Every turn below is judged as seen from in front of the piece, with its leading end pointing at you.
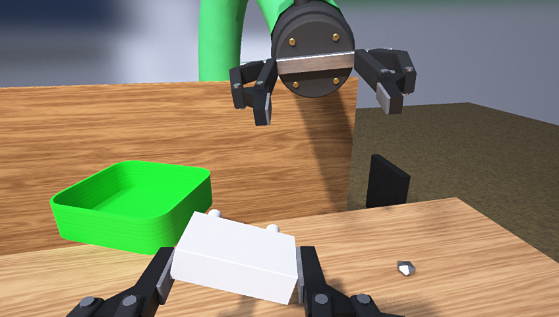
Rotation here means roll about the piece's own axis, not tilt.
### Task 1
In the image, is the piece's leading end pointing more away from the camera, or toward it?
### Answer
away

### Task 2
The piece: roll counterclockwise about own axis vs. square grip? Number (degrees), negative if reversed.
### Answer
+17

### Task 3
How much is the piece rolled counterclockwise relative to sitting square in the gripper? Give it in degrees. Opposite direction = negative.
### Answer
+17
